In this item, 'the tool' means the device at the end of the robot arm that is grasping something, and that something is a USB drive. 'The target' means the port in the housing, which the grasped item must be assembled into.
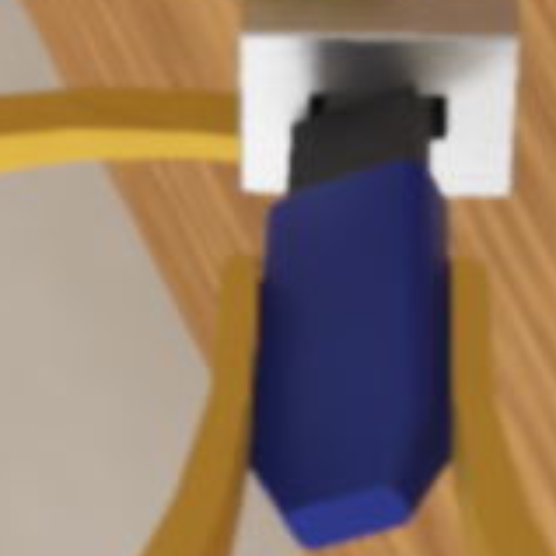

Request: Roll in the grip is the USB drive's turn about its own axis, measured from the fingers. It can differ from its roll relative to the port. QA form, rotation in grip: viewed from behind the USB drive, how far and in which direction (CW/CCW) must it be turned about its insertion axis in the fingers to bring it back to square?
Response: 25° CW
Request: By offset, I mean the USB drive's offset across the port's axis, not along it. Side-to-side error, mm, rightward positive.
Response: -1.6 mm
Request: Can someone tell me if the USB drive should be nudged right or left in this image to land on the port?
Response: It should be nudged right.
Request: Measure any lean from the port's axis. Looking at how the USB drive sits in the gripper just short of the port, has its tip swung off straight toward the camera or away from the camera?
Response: Its tip has swung 4° toward the camera.
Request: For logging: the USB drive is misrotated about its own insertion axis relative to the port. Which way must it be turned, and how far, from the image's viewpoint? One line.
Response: clockwise 25 degrees
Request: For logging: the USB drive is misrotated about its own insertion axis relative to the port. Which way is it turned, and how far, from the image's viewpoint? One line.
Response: counterclockwise 25 degrees
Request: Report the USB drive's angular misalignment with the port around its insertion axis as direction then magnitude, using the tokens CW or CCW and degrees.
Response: CCW 25
